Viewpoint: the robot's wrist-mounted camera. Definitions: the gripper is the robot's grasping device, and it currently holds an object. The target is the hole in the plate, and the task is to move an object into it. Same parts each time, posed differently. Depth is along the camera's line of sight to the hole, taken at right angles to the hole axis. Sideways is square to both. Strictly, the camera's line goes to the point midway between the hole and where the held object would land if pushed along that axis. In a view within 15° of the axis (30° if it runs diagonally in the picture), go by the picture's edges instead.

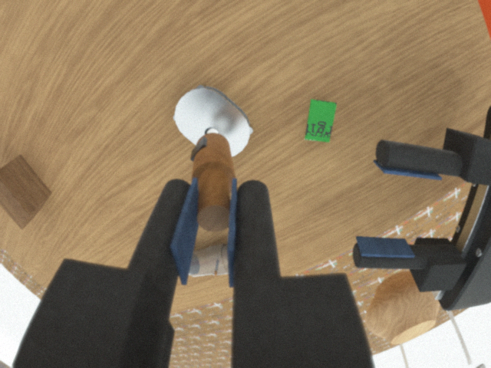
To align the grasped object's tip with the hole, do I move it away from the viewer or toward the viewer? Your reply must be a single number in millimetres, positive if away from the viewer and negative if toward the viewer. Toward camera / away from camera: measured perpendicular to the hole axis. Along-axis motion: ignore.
1

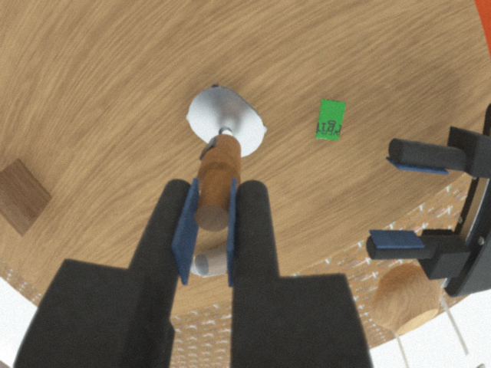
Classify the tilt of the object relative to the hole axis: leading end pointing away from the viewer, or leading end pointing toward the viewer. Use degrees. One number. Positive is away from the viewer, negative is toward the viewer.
0
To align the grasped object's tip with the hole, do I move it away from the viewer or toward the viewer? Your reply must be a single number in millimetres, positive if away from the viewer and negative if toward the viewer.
-1

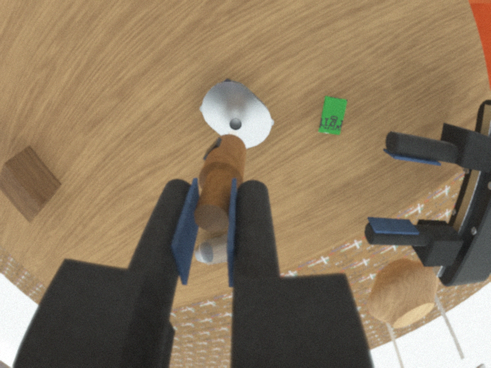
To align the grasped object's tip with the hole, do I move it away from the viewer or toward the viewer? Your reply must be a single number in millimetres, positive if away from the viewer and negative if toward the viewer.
-3

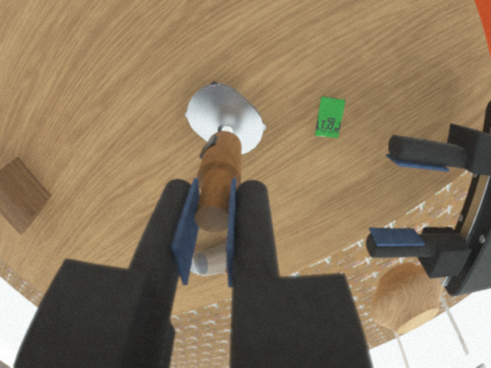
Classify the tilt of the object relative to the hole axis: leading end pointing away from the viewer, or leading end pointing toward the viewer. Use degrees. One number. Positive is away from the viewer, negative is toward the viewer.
-2
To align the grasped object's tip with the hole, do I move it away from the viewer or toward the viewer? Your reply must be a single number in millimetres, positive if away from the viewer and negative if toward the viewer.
1

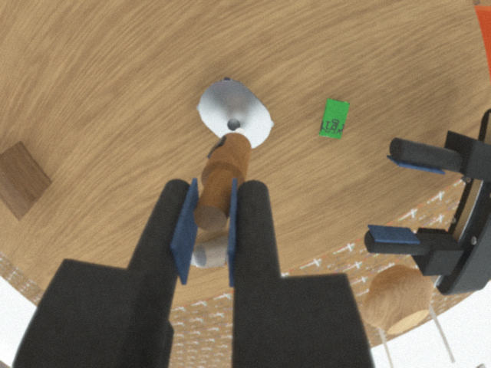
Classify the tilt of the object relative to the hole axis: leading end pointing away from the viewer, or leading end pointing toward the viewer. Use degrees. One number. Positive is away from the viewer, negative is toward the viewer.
-2
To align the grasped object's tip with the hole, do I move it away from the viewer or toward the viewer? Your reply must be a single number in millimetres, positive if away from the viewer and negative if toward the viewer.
-2

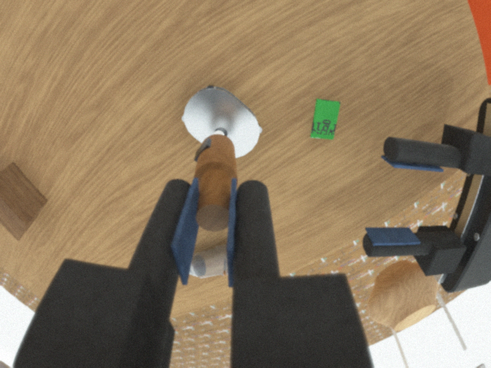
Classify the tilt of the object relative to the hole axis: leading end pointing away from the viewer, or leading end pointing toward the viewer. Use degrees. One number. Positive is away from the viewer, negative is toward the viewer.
1
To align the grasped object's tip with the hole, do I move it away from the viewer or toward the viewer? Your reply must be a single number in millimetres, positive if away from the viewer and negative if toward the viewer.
-1

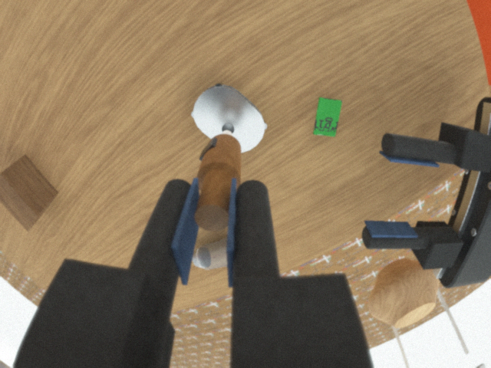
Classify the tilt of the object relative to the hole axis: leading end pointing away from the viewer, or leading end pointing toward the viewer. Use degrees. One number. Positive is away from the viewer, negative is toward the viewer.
0
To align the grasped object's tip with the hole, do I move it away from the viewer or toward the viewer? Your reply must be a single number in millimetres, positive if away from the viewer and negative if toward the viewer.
0

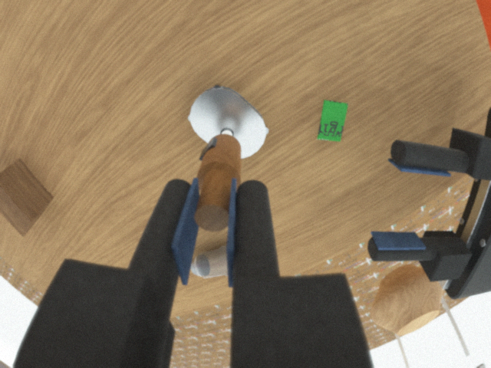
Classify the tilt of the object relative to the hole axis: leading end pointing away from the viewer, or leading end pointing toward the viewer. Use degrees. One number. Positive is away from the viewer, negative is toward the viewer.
0
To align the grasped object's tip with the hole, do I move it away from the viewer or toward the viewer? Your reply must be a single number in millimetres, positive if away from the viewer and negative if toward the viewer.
0
